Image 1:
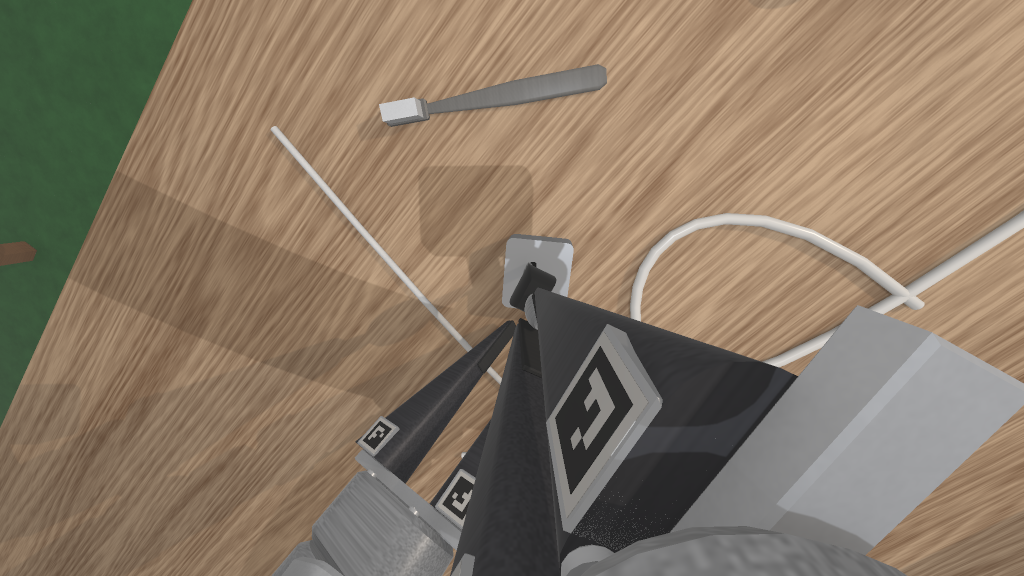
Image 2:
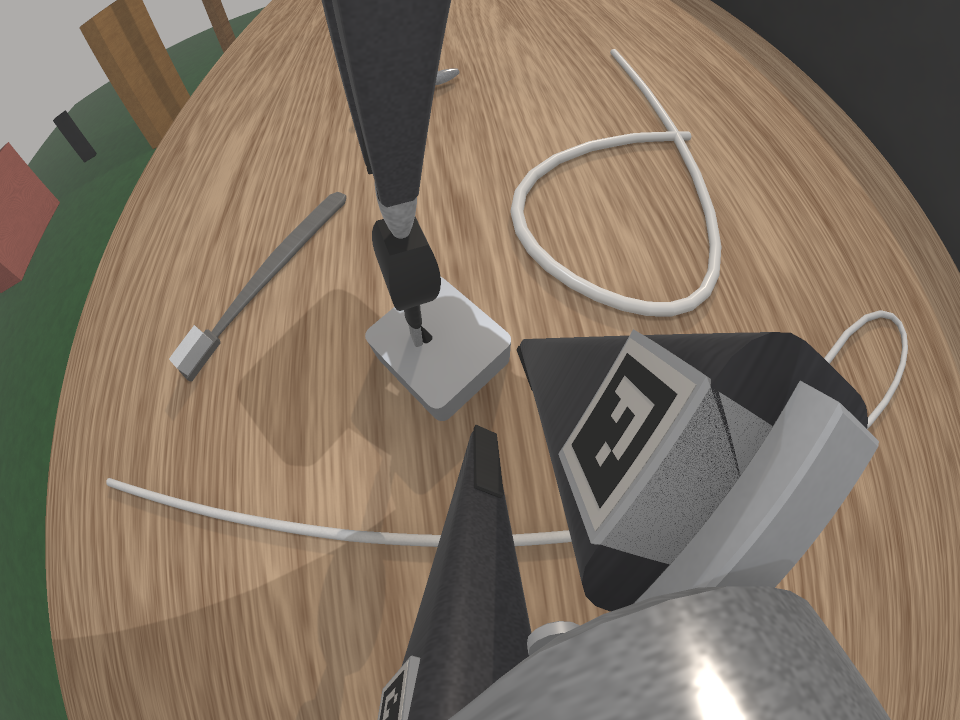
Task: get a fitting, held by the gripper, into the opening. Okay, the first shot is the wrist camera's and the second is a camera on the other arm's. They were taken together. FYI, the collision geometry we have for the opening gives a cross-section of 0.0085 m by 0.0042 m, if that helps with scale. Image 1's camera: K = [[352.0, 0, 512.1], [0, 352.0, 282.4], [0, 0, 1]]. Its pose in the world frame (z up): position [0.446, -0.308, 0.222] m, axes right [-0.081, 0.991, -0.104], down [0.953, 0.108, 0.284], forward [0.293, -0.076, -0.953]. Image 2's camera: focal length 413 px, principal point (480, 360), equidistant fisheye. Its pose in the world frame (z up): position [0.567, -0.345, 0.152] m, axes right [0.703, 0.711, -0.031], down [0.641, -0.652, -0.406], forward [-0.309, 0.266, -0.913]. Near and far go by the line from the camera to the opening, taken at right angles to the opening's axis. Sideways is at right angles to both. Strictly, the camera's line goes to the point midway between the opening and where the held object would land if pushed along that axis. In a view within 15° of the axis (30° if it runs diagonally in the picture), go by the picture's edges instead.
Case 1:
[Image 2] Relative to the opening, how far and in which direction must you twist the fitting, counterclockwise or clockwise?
Twist it 21.9° counterclockwise.

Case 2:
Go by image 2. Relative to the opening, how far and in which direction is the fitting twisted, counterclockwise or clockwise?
It's twisted 21.9° clockwise.

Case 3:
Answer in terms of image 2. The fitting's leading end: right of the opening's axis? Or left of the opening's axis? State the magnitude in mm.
left, 2.8 mm

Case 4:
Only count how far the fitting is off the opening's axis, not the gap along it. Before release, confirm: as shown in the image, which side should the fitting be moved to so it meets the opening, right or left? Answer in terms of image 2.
Right

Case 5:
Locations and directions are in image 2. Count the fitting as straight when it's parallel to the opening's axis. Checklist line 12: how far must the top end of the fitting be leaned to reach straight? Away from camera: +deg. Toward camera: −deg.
-3.1°
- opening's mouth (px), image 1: (532, 268)
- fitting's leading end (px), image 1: (527, 268)
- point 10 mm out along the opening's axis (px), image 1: (531, 273)
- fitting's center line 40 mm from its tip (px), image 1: (532, 288)
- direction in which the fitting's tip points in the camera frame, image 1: [-0.02, -0.29, 0.96]
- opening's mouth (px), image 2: (422, 334)
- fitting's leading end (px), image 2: (416, 338)
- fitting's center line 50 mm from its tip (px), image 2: (402, 242)
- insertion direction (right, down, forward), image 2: [0.03, 0.41, 0.91]
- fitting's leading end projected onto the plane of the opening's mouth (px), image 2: (416, 339)
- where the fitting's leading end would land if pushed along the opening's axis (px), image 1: (527, 268)
